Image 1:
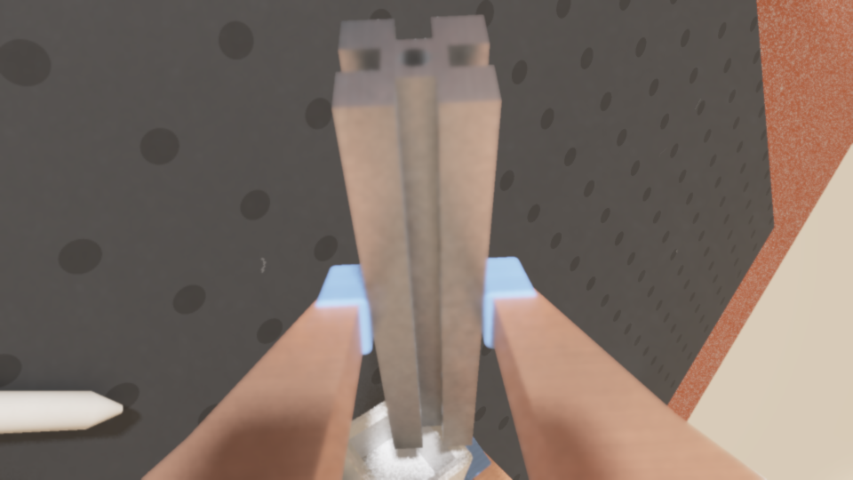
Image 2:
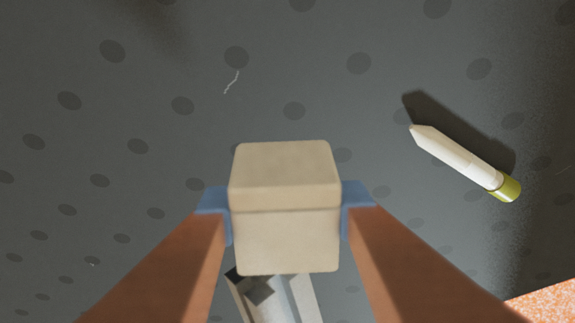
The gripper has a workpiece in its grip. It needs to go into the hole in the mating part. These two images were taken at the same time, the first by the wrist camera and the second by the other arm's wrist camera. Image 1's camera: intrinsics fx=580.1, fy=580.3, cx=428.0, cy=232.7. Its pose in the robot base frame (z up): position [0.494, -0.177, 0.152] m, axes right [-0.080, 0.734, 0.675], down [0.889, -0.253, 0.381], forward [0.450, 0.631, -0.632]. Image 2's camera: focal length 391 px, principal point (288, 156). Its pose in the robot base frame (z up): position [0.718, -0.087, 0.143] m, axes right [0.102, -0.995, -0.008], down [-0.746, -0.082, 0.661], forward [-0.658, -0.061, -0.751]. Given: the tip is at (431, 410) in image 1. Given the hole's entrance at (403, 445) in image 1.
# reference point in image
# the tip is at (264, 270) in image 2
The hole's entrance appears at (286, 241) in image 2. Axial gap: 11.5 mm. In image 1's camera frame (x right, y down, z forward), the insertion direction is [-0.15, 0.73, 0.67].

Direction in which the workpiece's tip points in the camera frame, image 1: [0.02, 0.66, 0.75]

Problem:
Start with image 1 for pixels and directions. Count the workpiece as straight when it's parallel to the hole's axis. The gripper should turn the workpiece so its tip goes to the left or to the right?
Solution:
So the tip goes to the left.

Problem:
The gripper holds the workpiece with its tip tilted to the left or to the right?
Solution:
The tip is tilted to the right.
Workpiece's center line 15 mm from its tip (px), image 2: (275, 302)
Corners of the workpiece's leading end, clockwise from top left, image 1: (394, 377), (465, 374), (471, 445), (394, 449)
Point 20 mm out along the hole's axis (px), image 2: (288, 288)
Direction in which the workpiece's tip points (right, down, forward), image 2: [-0.23, -0.85, -0.47]
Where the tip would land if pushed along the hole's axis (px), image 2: (262, 242)
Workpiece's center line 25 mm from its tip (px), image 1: (429, 364)
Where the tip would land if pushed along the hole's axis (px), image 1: (425, 431)

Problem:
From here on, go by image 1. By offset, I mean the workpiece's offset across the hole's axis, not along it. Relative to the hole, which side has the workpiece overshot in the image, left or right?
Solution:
Right

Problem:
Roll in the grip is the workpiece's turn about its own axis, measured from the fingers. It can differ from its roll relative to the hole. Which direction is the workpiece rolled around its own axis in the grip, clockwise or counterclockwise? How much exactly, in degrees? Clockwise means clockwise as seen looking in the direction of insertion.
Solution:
0 deg
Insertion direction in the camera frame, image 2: [-0.03, -0.89, -0.45]

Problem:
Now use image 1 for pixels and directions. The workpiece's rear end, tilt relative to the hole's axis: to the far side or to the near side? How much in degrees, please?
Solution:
8 deg to the near side

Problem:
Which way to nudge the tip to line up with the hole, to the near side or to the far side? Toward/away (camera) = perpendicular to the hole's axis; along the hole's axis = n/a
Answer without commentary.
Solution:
Near side

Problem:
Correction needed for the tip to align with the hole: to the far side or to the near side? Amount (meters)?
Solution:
0.0059 m to the near side
